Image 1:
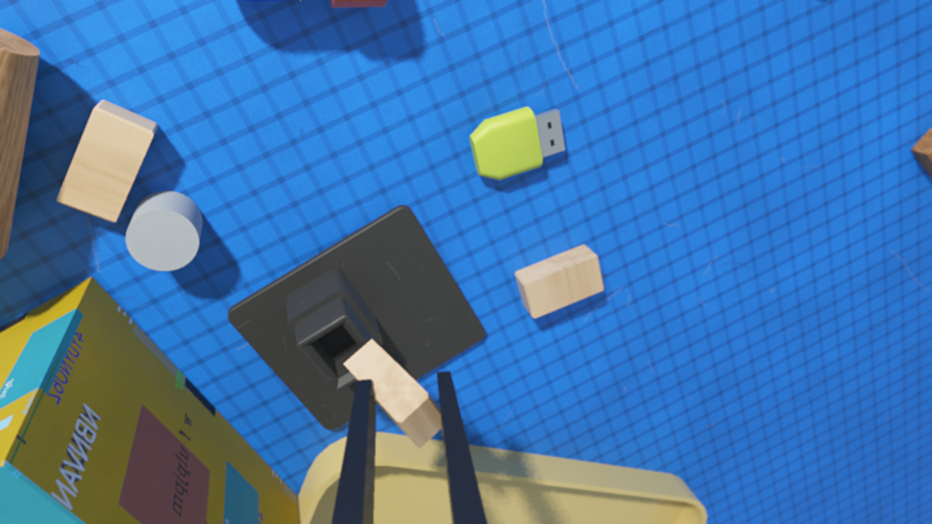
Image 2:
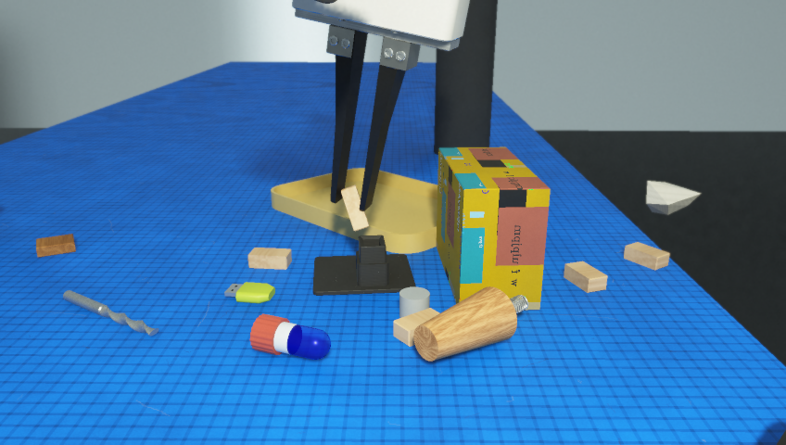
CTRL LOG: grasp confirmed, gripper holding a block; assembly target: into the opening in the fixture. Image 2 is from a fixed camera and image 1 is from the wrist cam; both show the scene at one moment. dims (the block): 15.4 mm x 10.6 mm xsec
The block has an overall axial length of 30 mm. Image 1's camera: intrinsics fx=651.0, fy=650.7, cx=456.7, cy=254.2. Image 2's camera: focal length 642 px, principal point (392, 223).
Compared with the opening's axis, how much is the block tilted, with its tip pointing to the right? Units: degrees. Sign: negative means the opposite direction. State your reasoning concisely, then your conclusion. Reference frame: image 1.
Tip at (367, 364)
20 mm back along its center line: (405, 402)
If it were straight, that would be at (379, 406)
The difference has a component of 26.2 px to the right
At about 3.72 px/mm, that's 26.2 / 3.72 = 7.0 mm
Its rear end leans asin(7.0 / 20) = 20° that way, so its tip points to the left
Answer: -20
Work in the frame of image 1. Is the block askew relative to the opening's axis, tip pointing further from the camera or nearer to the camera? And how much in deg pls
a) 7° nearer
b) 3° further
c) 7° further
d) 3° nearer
a
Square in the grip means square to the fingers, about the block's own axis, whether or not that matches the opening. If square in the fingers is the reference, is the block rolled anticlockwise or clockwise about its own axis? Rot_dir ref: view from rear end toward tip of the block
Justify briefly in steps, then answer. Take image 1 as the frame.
Across its tip, its midline runs from (355, 375) to (379, 354)
Square in the fingers, that would run from (354, 371) to (381, 357)
So it's rolled about 21° anticlockwise
Answer: anticlockwise
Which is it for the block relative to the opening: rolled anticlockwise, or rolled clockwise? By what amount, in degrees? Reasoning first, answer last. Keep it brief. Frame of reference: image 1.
Across its tip, its midline runs from (355, 375) to (379, 354)
Matched to the opening, that would run from (356, 375) to (379, 353)
So it's rolled about 1° clockwise
Answer: 1° clockwise
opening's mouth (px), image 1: (341, 355)
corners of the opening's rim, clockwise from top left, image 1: (310, 347), (342, 327), (370, 363), (339, 382)
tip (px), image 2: (361, 227)
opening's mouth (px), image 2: (371, 240)
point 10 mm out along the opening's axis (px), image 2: (371, 227)
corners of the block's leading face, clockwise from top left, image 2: (355, 228), (368, 224), (368, 227), (355, 231)
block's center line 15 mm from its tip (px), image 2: (354, 207)
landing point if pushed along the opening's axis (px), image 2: (361, 240)
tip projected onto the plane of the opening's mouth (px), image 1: (363, 348)
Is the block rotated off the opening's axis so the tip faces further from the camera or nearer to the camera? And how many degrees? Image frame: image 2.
13° nearer
